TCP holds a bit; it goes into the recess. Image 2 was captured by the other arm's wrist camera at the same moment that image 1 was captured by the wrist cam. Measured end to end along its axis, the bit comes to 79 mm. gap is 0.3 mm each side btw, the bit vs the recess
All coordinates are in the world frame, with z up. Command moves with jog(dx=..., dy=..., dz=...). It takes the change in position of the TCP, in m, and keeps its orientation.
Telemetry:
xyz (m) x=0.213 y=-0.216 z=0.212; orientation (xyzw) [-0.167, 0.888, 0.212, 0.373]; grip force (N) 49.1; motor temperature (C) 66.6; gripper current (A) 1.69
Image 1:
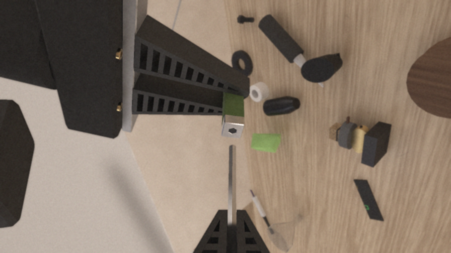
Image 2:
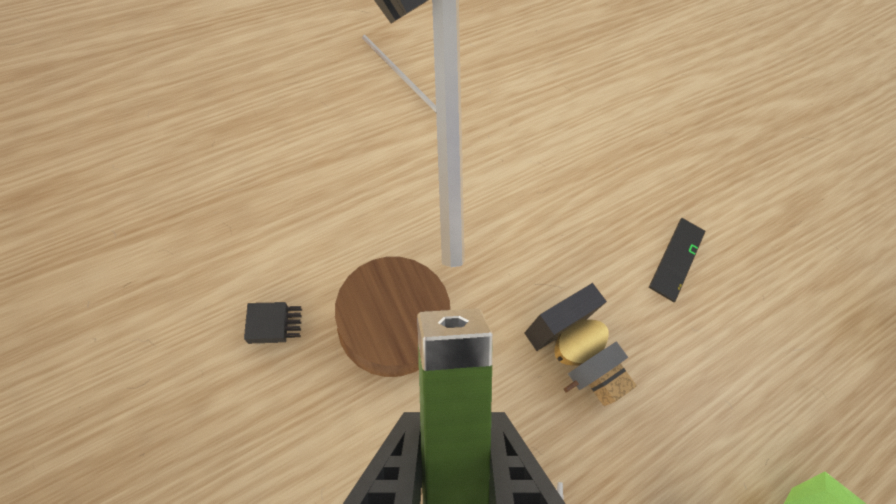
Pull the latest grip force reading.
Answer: 49.1 N
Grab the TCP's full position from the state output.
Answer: x=0.213 y=-0.216 z=0.212
